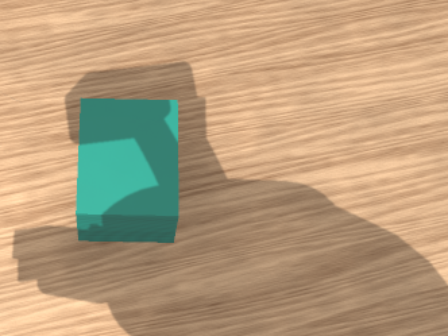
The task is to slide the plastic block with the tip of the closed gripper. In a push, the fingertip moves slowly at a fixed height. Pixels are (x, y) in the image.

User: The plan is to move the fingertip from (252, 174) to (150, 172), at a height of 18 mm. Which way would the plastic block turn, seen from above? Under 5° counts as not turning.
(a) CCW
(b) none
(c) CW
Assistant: b
